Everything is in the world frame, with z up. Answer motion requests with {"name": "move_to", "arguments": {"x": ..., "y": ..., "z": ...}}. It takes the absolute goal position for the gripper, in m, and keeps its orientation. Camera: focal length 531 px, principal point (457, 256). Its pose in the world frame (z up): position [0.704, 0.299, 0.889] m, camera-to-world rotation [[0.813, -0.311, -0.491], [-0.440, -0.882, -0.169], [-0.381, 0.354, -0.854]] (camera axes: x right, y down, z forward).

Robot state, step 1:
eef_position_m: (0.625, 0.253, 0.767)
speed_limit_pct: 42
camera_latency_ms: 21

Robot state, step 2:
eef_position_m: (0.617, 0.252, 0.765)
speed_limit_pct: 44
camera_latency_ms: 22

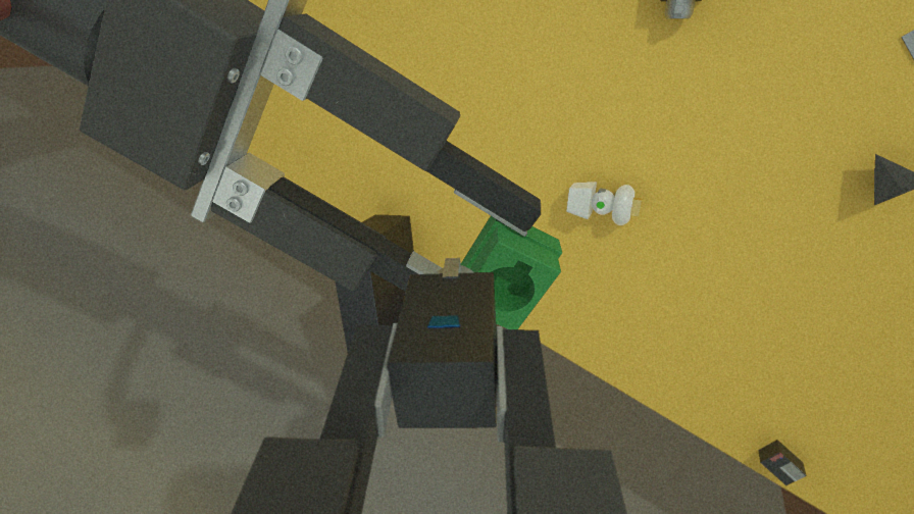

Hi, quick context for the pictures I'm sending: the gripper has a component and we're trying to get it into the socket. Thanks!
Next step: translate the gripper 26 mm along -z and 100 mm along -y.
{"name": "move_to", "arguments": {"x": 0.617, "y": 0.152, "z": 0.739}}
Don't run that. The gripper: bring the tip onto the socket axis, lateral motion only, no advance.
{"name": "move_to", "arguments": {"x": 0.628, "y": 0.235, "z": 0.757}}
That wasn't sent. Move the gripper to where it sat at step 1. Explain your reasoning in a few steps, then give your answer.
Now at (0.617, 0.252, 0.765)
Move by (0.008, 0.001, 0.002)
x: 0.617 + 0.008 = 0.625
y: 0.252 + 0.001 = 0.253
z: 0.765 + 0.002 = 0.767
Answer: {"name": "move_to", "arguments": {"x": 0.625, "y": 0.253, "z": 0.767}}
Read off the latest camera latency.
22 ms
